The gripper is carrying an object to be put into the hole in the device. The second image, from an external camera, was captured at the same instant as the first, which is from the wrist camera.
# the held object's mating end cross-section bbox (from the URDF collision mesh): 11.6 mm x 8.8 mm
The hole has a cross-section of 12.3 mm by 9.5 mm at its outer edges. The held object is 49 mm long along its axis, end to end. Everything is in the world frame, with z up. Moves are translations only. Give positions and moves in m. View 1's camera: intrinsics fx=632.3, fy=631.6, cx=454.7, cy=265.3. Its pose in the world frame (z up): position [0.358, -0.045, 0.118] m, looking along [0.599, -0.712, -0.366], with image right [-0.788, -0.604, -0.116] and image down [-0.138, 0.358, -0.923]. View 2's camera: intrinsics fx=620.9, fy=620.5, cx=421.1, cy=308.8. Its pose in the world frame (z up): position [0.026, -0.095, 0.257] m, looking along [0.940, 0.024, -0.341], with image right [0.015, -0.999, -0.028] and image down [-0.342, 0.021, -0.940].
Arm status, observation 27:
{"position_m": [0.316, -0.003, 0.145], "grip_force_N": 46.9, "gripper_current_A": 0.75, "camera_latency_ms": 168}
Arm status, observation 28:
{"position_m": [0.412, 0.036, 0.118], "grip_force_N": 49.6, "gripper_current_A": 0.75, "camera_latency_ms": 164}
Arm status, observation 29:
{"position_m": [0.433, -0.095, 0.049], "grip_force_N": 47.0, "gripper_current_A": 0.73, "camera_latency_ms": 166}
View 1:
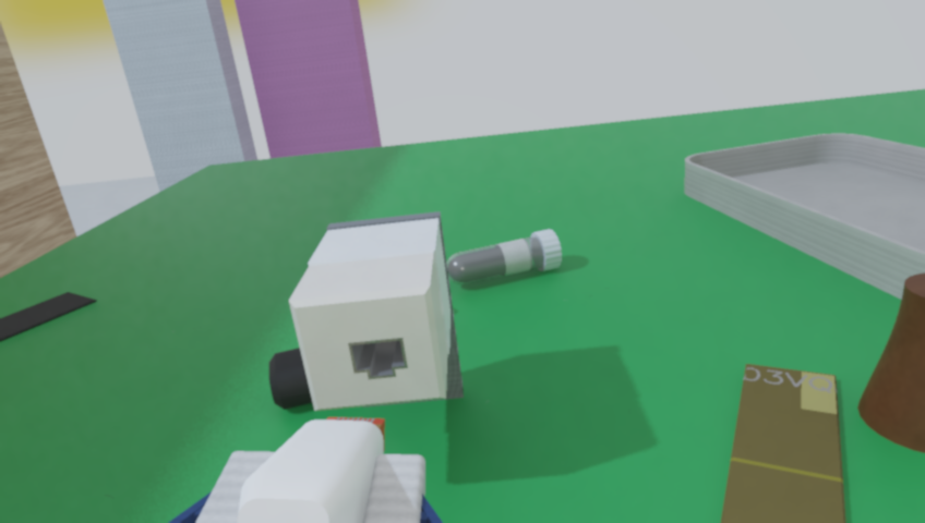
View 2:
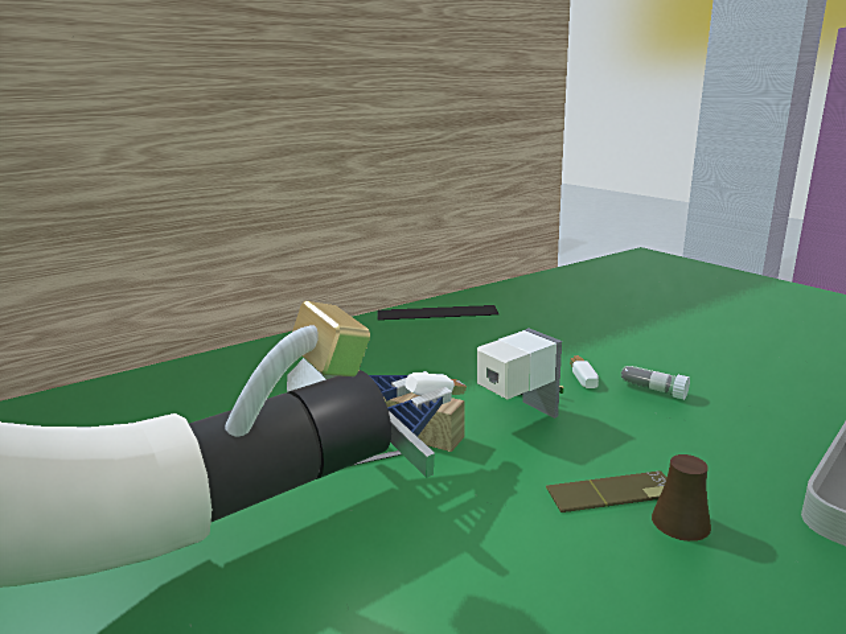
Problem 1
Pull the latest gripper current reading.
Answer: 0.73 A
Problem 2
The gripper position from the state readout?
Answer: [0.433, -0.095, 0.049]
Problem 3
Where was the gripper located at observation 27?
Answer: [0.316, -0.003, 0.145]
